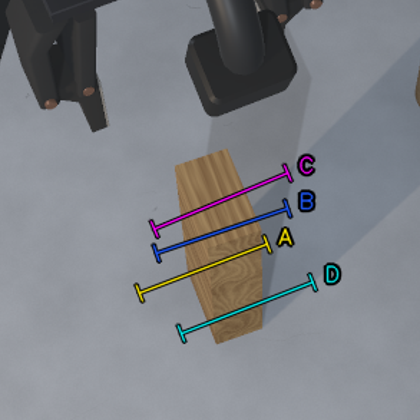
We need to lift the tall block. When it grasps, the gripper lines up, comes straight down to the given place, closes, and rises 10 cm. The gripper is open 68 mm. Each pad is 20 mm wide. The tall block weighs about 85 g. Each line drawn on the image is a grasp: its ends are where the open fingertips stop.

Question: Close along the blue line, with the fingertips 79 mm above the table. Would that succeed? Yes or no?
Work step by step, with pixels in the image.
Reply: Open fingertips: (156, 253) and (287, 208)
Way in: clear.
The fingers overlap it by 39 mm from their tips.
Width at the pads: 26 mm
Once gripped, the pads press on it head-on.
Weight: about 85 g
Center of mass: (221, 252), 2 mm horizontally from the middle of where it's gripped
The pads can hold that.
Answer: Yes
